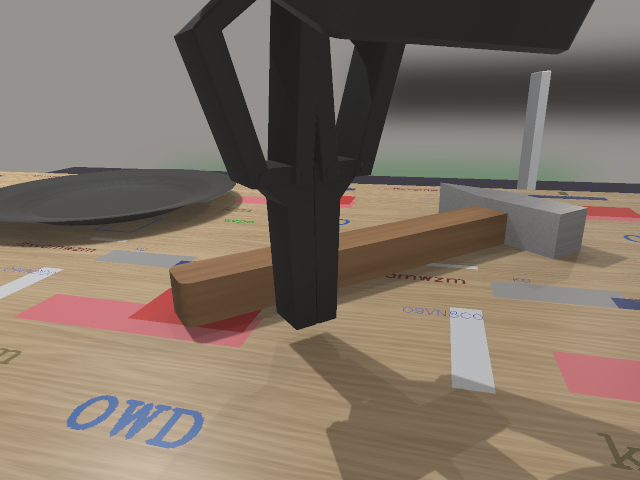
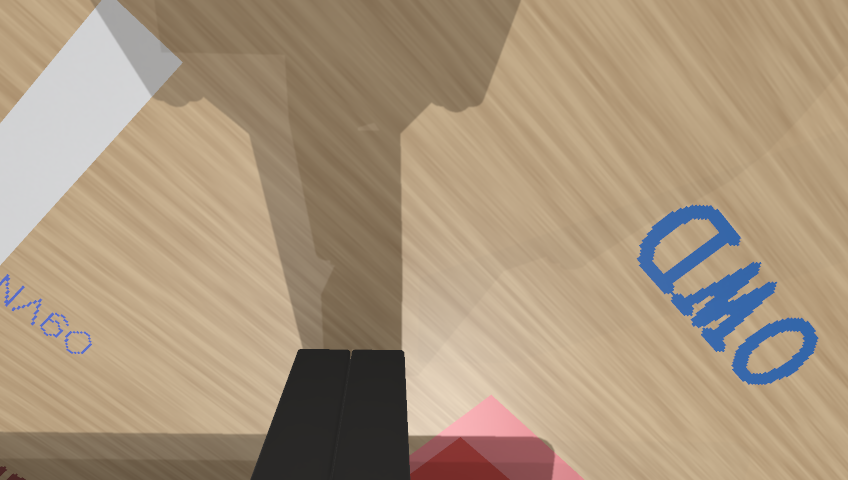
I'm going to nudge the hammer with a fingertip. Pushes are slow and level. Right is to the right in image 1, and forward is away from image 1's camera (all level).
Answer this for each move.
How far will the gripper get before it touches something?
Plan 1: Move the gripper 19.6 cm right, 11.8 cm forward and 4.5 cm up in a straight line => All the way
